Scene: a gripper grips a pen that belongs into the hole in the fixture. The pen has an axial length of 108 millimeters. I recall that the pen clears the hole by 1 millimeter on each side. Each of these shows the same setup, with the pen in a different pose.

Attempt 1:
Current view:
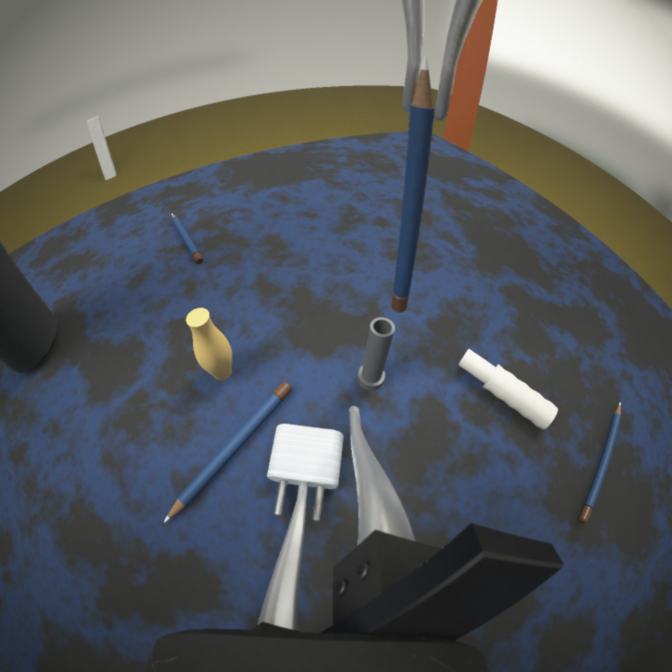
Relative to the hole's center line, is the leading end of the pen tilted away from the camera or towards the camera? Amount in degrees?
Away, 2.4 degrees
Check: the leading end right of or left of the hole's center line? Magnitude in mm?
Right, 5.5 mm
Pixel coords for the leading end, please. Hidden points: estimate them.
(398, 307)
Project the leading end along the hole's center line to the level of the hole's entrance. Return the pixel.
(394, 324)

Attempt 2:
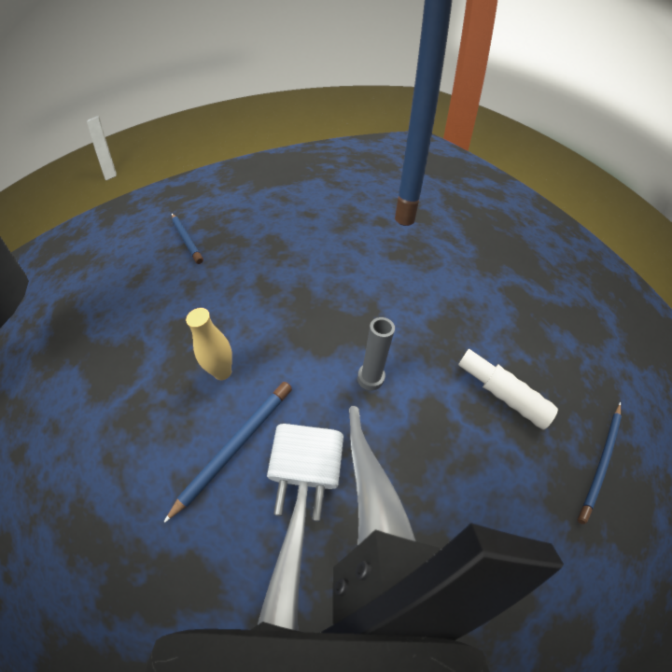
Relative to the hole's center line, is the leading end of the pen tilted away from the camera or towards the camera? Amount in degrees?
0.0 degrees
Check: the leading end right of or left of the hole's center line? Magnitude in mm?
0.0 mm
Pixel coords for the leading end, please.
(404, 222)
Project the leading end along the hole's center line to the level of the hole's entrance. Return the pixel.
(382, 326)

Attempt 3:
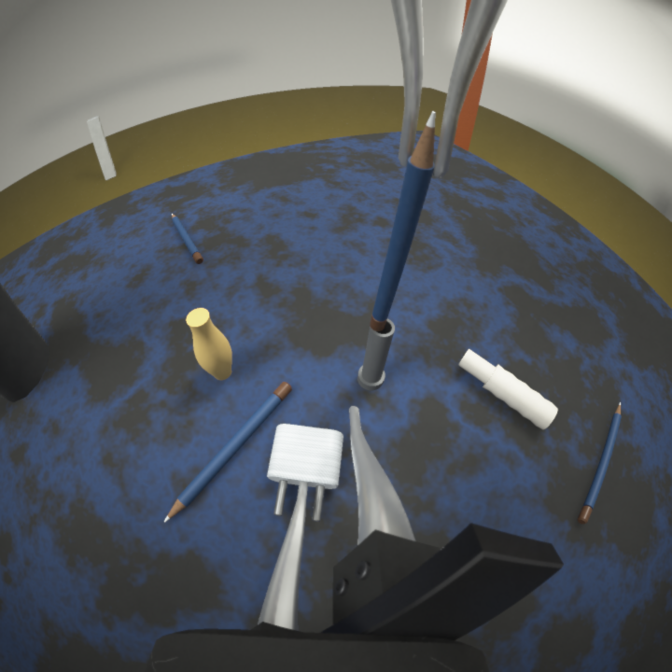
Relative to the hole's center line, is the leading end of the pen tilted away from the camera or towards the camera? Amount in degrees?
Away, 10.7 degrees
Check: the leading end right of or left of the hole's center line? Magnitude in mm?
Left, 2.8 mm
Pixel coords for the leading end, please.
(377, 325)
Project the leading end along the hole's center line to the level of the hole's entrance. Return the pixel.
(376, 326)

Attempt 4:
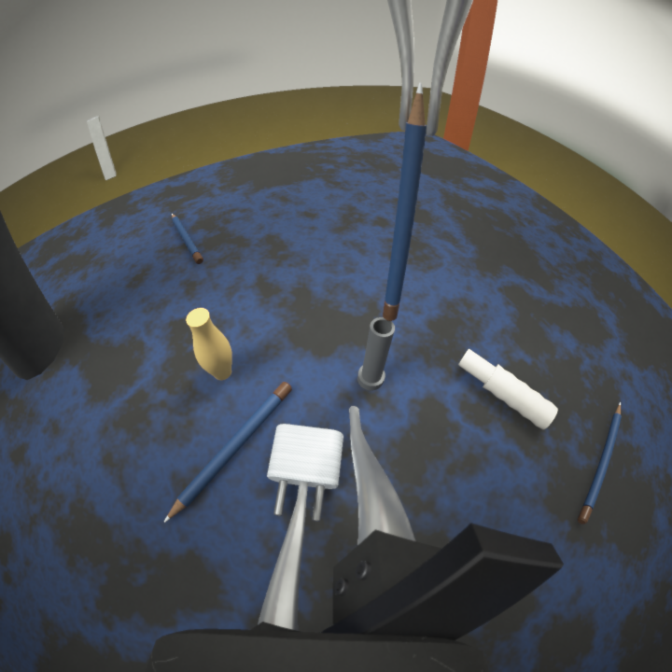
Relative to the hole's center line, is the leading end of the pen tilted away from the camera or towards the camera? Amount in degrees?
Towards, 6.5 degrees
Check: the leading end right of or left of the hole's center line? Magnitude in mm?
Right, 2.3 mm
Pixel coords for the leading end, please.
(389, 317)
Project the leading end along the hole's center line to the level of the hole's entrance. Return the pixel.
(388, 320)

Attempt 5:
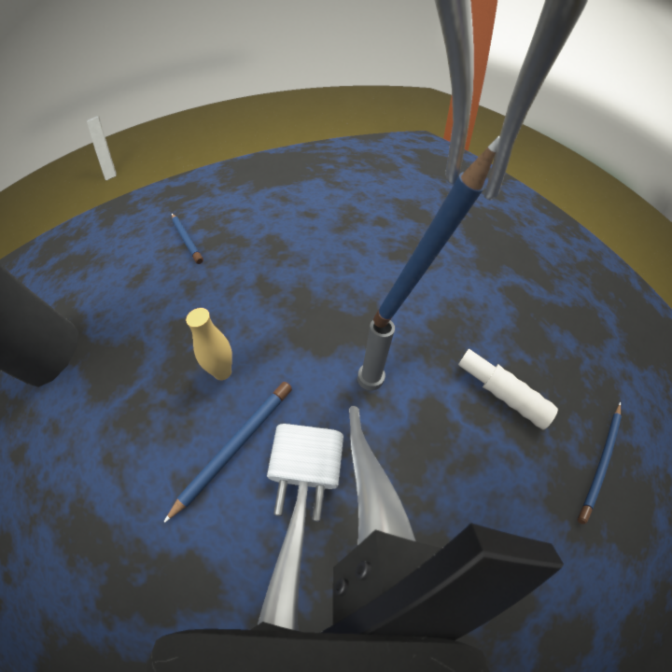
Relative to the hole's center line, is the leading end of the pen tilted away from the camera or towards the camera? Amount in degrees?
Away, 14.3 degrees
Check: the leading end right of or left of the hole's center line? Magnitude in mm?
Left, 1.8 mm
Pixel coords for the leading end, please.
(380, 321)
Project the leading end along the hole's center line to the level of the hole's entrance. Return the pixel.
(379, 324)

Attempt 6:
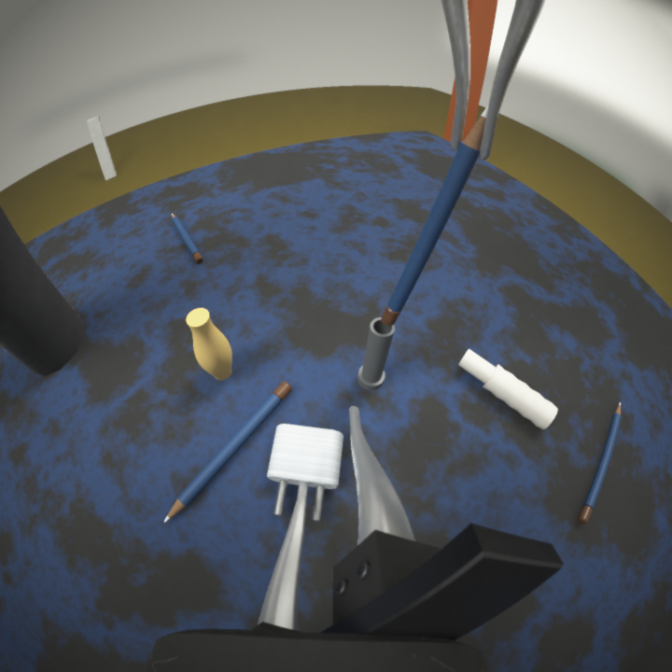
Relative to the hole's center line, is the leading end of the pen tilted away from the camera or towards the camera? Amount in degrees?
Towards, 3.9 degrees
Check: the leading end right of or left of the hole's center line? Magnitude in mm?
Right, 1.8 mm
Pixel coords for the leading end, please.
(387, 321)
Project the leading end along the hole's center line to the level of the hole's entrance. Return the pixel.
(387, 322)
